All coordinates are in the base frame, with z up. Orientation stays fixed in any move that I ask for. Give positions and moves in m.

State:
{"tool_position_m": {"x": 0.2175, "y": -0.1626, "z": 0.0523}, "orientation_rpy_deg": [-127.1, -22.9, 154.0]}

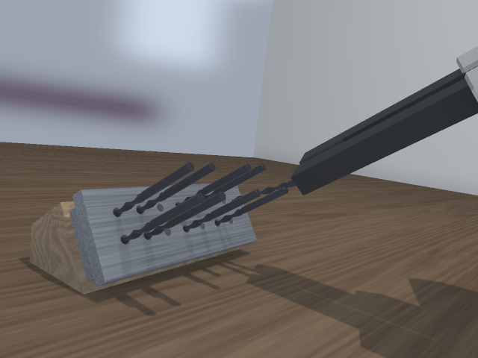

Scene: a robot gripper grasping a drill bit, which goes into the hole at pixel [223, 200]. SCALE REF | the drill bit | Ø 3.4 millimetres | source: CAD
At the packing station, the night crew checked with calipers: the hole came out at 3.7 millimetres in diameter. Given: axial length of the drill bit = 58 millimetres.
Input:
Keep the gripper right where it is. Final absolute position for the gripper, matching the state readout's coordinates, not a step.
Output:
{"x": 0.2175, "y": -0.1626, "z": 0.0523}
